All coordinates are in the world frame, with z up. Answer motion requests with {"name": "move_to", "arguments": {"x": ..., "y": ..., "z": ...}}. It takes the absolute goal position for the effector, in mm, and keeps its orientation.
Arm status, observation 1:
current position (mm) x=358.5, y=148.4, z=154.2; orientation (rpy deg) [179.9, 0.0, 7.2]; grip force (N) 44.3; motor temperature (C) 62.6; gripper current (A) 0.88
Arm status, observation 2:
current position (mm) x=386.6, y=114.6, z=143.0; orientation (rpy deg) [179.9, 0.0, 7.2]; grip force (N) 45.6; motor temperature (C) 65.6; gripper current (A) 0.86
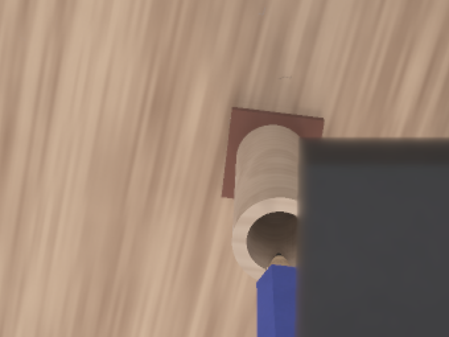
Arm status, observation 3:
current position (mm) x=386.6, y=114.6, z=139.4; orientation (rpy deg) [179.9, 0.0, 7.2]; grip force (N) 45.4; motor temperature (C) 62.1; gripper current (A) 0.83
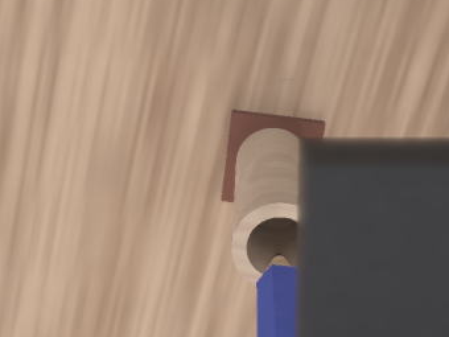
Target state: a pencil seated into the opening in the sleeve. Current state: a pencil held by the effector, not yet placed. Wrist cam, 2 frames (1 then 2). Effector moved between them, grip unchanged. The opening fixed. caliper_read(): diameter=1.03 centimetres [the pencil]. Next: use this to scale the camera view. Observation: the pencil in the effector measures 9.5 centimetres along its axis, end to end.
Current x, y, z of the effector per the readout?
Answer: x=386.6, y=114.6, z=139.4

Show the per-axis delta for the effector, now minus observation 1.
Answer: x=28.1, y=-33.8, z=-14.8
